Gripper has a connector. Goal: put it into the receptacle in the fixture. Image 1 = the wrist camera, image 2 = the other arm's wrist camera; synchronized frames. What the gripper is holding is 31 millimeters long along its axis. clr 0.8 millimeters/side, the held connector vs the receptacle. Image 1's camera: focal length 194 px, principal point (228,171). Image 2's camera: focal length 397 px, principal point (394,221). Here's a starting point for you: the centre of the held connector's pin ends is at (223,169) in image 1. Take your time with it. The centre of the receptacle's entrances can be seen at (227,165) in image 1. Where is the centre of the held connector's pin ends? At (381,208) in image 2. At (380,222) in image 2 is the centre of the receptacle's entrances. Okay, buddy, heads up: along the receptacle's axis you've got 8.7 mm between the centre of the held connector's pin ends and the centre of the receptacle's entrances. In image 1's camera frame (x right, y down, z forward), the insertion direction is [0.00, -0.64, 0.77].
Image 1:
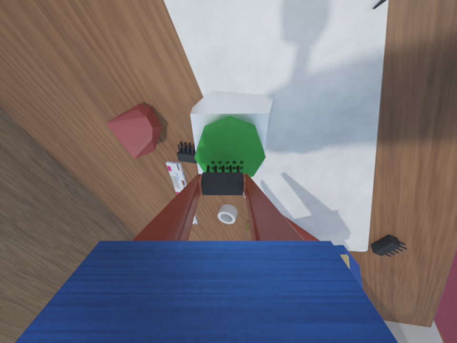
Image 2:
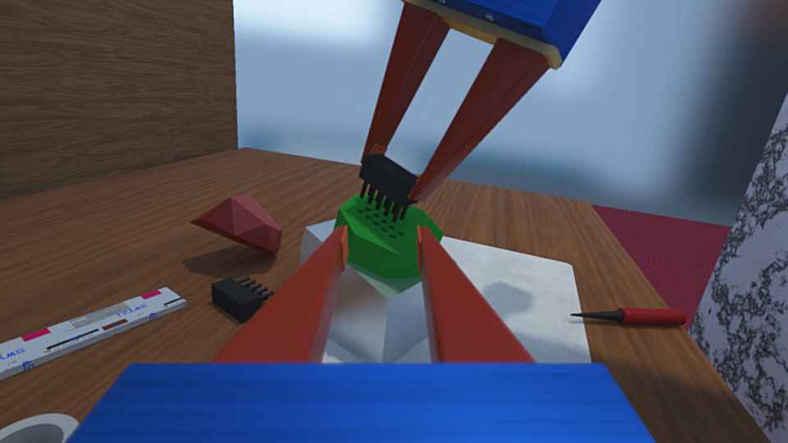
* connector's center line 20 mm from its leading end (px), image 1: (222,181)
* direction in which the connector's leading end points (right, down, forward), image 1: [0.00, -0.64, 0.77]
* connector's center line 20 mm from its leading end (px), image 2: (389,182)
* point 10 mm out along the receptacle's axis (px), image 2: (384,210)
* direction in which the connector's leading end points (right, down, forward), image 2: [-0.31, 0.82, 0.48]
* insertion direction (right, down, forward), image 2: [-0.31, 0.82, 0.48]
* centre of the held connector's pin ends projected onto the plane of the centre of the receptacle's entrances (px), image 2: (377,218)
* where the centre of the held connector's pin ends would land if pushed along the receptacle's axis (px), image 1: (223,164)

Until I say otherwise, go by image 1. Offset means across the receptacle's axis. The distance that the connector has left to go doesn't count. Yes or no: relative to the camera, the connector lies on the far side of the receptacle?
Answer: No

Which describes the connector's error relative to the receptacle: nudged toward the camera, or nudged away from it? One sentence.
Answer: It's nudged toward the camera.

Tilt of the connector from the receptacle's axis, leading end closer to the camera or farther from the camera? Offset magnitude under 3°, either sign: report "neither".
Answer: neither

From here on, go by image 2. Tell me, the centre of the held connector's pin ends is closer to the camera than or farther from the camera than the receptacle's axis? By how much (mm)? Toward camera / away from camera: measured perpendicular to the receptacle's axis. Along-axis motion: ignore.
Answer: 3.8 mm farther

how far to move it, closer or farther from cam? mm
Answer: closer, 3.8 mm
